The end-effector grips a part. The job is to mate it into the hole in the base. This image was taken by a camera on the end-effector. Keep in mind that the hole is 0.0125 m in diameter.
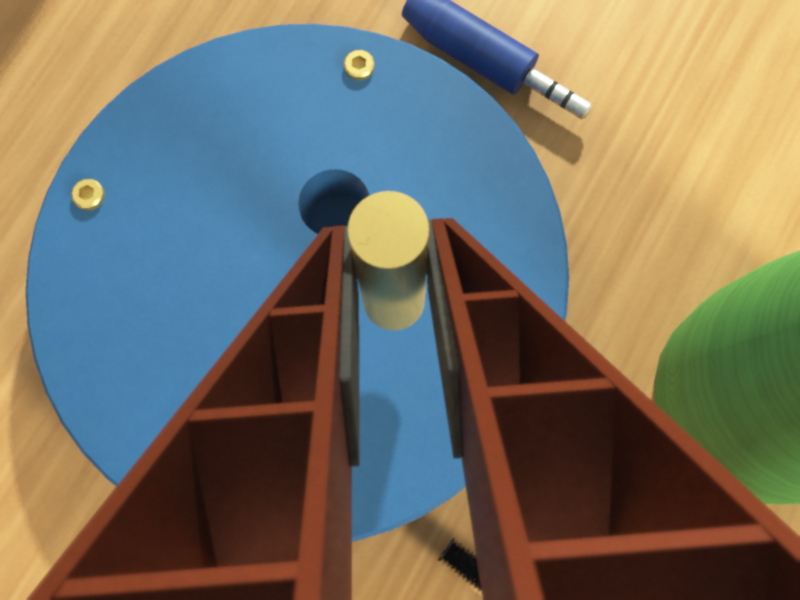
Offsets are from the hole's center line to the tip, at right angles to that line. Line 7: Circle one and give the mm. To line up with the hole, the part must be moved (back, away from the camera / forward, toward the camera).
Back, away from the camera, 22 mm
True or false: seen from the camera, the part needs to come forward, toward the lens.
False
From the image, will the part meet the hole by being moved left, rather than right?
Yes
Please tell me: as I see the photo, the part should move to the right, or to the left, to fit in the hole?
To the left
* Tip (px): [393, 300]
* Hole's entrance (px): [334, 203]
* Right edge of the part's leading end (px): [424, 295]
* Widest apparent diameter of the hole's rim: 72 px
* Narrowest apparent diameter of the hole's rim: 68 px
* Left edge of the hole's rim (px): [298, 209]
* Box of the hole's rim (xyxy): [298, 169, 370, 237]
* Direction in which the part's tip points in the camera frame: [0.01, 0.24, 0.97]
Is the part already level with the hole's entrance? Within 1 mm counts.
No
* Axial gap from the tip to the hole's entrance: 12 mm
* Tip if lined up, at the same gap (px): [328, 178]
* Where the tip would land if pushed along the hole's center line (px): [395, 316]
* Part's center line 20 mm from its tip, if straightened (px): [391, 264]
